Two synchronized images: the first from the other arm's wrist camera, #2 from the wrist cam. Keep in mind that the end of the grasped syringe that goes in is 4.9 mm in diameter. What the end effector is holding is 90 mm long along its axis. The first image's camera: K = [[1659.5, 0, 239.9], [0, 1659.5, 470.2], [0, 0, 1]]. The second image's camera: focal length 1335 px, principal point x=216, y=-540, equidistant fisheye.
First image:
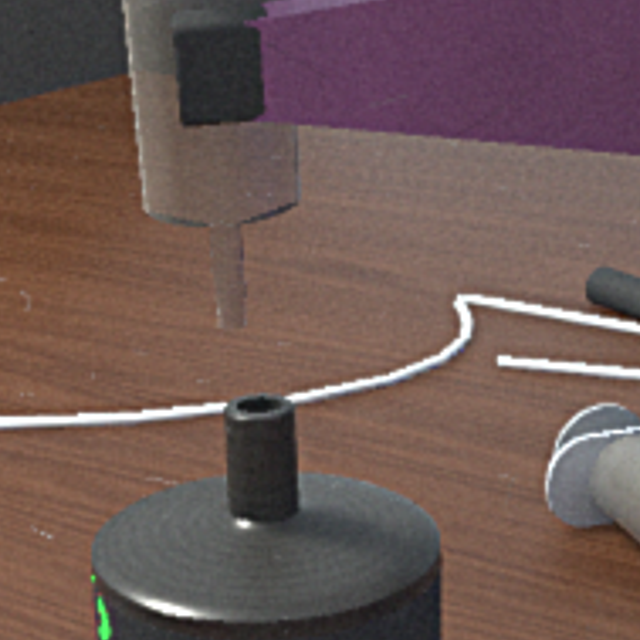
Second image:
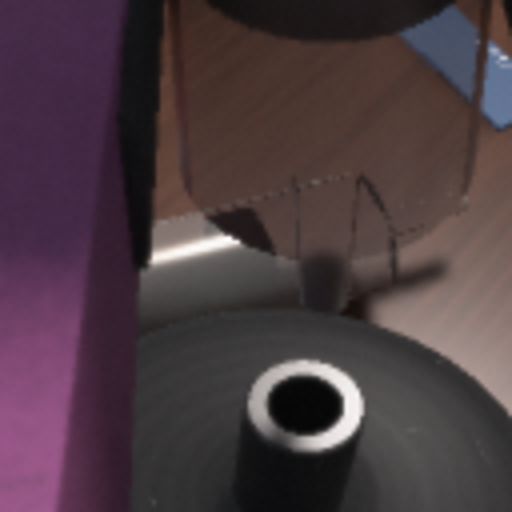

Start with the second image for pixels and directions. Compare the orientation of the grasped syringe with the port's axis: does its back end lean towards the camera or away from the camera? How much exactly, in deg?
away, 1°
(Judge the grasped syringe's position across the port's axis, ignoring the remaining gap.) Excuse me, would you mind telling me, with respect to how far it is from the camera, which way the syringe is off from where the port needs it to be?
Too far from the camera
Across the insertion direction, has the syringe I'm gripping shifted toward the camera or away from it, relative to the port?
It has shifted away from the camera.
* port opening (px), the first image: x=259, y=405
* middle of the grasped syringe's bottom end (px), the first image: x=232, y=325
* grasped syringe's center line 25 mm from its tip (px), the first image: x=218, y=152
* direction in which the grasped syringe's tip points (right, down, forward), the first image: [0.07, 0.89, 0.46]
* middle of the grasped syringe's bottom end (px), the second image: x=323, y=299
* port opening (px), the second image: x=305, y=404
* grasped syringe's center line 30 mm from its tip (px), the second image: x=329, y=34
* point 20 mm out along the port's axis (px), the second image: x=330, y=274
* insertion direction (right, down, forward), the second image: [-0.05, 0.95, 0.31]
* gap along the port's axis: 12.0 mm
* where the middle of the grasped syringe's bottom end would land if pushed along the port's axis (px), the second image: x=309, y=374
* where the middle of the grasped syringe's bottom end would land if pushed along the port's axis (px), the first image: x=236, y=405
